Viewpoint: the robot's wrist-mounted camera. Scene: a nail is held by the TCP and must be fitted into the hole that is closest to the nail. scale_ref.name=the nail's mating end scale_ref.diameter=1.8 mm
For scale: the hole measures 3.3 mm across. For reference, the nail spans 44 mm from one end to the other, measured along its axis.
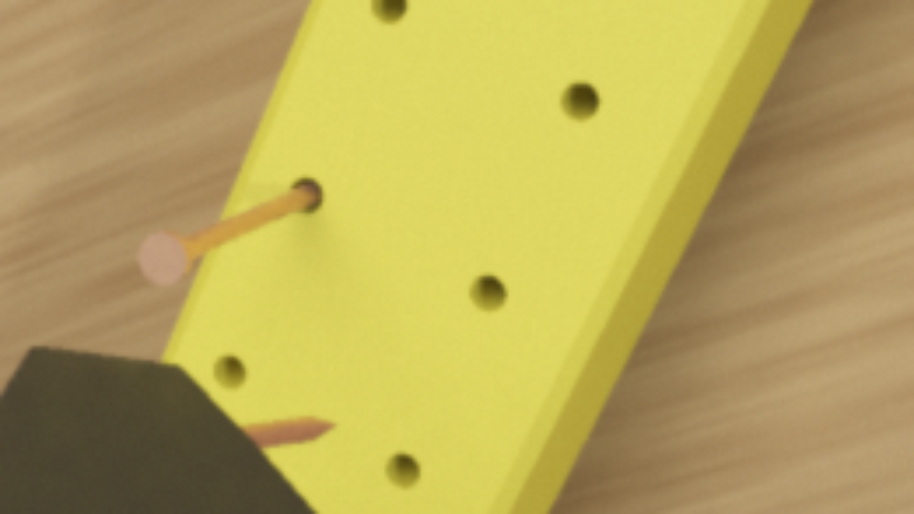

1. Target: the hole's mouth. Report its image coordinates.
x=488, y=293
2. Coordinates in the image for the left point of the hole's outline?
x=469, y=291
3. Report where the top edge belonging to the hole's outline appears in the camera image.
x=489, y=274
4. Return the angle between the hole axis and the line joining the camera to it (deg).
21 degrees
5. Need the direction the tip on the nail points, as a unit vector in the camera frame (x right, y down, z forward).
[0.71, -0.11, 0.69]
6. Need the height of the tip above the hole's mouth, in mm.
40.1 mm
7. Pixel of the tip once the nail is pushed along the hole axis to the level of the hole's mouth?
x=510, y=306
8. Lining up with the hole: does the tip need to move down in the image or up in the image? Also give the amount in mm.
Up, 0.9 mm
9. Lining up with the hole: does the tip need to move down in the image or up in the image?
Up
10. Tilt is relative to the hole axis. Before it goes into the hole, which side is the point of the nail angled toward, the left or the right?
It's angled toward the right.
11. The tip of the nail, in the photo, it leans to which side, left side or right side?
right
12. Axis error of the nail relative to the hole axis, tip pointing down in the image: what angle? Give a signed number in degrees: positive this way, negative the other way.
+6
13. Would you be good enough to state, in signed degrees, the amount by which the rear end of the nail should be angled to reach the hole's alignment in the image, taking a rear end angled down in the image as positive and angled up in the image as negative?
+6°
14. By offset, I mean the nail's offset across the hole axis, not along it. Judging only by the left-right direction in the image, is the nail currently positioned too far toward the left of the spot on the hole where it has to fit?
No
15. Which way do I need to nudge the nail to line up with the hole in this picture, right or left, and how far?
Left, 2.0 mm
